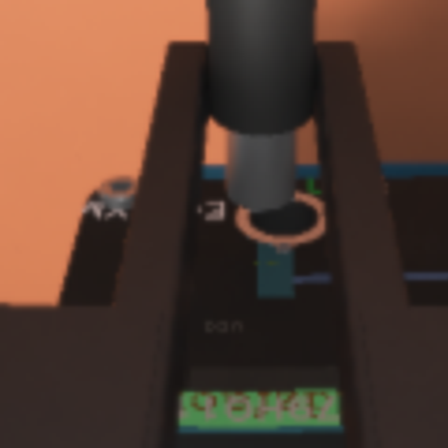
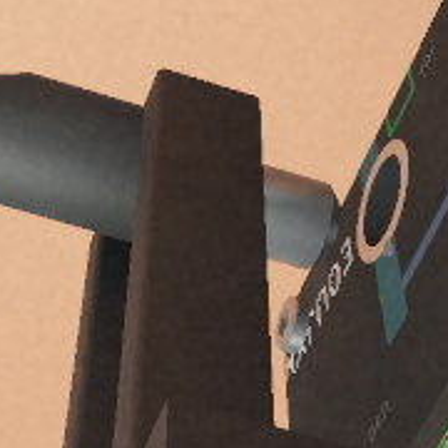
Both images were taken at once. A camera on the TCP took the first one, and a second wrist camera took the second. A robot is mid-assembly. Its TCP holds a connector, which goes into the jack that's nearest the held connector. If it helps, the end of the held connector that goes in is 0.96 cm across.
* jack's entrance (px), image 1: (283, 217)
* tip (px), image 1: (261, 199)
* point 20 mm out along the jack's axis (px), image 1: (284, 94)
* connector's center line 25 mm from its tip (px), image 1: (261, 34)
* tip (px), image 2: (328, 229)
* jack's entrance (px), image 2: (382, 200)
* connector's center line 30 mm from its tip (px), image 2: (60, 151)
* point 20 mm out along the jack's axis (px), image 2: (208, 151)
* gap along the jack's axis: 5 mm
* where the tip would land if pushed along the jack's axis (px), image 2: (374, 242)
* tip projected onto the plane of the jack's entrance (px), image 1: (261, 230)

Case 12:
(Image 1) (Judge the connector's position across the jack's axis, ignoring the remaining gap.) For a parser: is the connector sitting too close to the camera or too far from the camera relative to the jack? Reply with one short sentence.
It is too close to the camera.

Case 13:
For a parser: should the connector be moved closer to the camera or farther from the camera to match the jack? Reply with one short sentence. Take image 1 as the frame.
It should be moved farther from the camera.

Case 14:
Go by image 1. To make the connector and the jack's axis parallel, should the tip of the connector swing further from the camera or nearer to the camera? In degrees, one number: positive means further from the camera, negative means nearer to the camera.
1

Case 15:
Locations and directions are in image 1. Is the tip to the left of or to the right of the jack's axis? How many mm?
left, 3 mm

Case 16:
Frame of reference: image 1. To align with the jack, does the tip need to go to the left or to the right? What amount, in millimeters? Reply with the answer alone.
right, 3 mm

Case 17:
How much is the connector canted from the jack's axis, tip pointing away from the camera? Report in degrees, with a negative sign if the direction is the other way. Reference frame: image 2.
0

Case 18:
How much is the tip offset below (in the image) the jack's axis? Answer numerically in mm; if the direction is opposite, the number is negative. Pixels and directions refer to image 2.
5

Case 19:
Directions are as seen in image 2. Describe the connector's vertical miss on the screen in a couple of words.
Too far down
